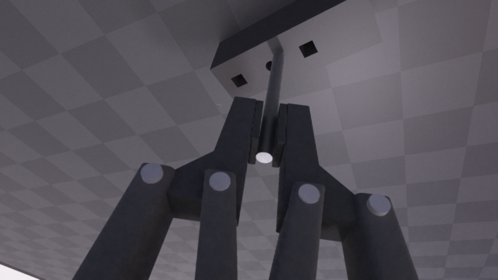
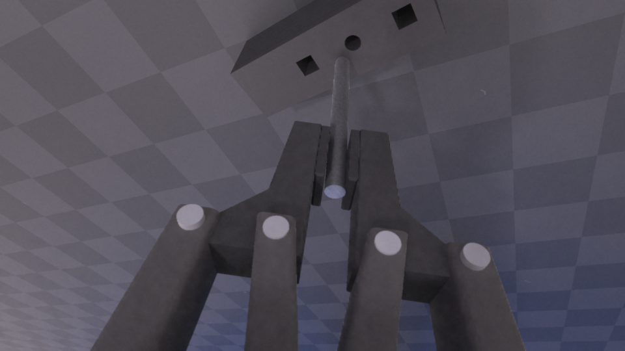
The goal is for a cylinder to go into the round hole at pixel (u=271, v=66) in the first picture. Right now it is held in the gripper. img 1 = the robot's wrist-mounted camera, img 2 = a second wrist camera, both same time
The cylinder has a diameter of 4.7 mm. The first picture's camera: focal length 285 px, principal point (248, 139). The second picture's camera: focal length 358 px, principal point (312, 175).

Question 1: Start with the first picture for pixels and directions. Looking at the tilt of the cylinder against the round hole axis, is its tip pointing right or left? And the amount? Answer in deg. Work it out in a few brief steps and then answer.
Tip at (278, 57)
50 mm back along its center line: (265, 150)
If it were straight, that would be at (270, 151)
The difference has a component of 5.3 px left
At about 3.52 px/mm, that's 5.3 / 3.52 = 1.5 mm
Its tail end leans asin(1.5 / 50) = 2° that way, so its tip points right
Answer: right, 2°

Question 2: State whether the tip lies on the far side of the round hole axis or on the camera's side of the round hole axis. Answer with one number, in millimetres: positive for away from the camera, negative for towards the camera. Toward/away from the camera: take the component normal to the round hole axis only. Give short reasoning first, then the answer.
The first picture: tip at (278, 57), round hole at (271, 66)
The second picture: tip at (342, 63), round hole at (352, 43)
Let g be the gap along the axis, d the offset away from the first picture's camera, and s the offset to the right in the first picture
s ≈ 2.5 mm
In the first picture it looks -3.7 mm out along the axis: 0.55 g + 0.84 d - 0.02 s = -3.7
In the second picture it looks 6.2 mm out along the axis: 0.46 g - 0.89 d - 0.02 s = 6.2
Solving: g = 2.3 mm, d = -5.8 mm
Answer: -5.8

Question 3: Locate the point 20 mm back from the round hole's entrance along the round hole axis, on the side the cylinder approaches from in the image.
(268, 95)

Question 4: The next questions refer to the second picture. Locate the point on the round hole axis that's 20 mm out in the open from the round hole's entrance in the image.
(349, 79)

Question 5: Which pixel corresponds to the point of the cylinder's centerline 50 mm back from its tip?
(335, 182)

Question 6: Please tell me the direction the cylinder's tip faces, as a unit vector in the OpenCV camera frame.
[0.09, -0.74, 0.67]

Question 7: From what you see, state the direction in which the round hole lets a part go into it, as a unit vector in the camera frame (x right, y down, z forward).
[0.12, -0.73, 0.67]

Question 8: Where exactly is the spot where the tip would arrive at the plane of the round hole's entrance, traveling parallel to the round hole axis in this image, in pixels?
(343, 59)

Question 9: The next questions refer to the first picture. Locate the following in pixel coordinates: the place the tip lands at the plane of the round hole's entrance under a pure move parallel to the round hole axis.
(278, 54)
